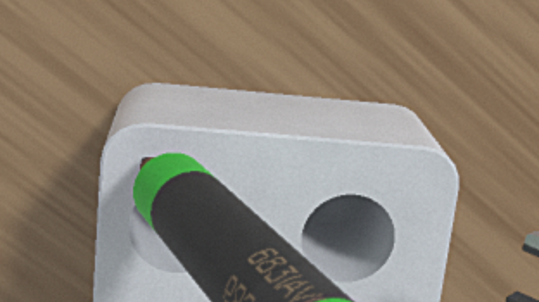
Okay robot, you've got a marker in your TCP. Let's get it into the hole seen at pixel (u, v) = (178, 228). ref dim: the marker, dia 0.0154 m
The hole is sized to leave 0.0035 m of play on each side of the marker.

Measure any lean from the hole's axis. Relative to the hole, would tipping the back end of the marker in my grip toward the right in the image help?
No
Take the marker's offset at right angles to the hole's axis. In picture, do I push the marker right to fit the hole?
Yes
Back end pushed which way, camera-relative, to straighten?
Away from the camera.
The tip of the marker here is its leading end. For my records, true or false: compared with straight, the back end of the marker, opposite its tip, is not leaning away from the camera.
True
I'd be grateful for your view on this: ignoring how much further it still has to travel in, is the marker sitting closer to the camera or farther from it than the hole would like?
closer
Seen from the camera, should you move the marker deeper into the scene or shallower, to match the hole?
Deeper
